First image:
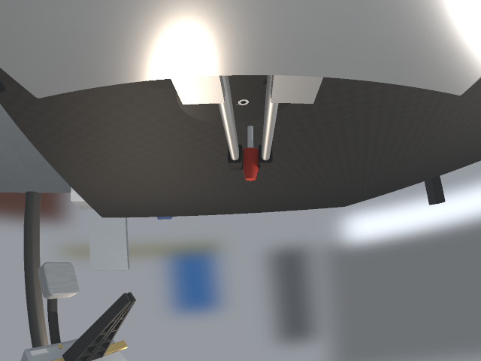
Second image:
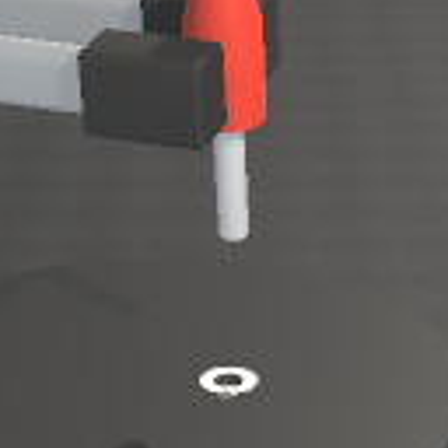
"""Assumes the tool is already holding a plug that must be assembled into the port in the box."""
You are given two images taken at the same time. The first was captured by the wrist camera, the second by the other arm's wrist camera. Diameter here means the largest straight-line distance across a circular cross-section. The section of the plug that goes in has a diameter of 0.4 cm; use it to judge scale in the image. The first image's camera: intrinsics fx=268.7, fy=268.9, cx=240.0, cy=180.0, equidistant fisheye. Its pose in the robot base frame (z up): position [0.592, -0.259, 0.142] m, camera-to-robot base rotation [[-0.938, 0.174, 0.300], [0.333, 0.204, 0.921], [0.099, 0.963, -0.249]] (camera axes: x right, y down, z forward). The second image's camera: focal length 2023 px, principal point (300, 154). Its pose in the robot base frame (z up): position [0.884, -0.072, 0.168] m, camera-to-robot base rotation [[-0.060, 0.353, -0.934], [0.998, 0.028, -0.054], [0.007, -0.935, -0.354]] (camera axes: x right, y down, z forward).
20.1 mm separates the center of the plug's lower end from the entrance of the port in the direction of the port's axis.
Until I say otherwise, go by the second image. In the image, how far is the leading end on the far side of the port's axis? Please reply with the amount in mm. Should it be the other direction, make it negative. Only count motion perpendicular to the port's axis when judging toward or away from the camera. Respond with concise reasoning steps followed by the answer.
The second image: leading end at (234, 236), port at (228, 380)
The first image: leading end at (250, 126), port at (243, 102)
Let g be the gap along the axis, d the offset away from the second image's camera, and s the offset to the right in the second image
s ≈ 0.9 mm
In the second image it looks 19.2 mm out along the axis: 0.89 g + 0.46 d = 19.2
In the first image it looks 2.9 mm across the axis (right is positive): 0.93 d + 0.36 s = 2.9
Solving: g = 20.1 mm, d = 2.8 mm
Answer: 2.8

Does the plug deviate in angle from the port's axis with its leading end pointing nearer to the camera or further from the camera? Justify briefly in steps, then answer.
Leading end at (234, 236)
30 mm back along its center line: (222, 31)
If it were straight, that would be at (233, 22)
The difference has a component of 7.2 px nearer to the camera
At about 2.3 px/mm, that's 7.2 / 2.3 = 3.1 mm
Its back end leans asin(3.1 / 30) = 6° that way, so its leading end points further from the camera
Answer: further
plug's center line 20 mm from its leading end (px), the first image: (250, 153)
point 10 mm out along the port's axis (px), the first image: (244, 114)
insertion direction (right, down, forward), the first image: [-0.10, -0.96, 0.25]
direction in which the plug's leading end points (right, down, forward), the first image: [0.01, -0.97, 0.25]
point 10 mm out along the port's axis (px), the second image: (228, 314)
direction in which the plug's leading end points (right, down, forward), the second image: [0.03, 0.89, 0.45]
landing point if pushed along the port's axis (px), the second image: (234, 371)
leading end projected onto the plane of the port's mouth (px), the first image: (247, 101)

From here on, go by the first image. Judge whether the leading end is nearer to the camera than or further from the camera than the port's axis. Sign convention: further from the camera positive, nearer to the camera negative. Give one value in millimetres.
-0.2
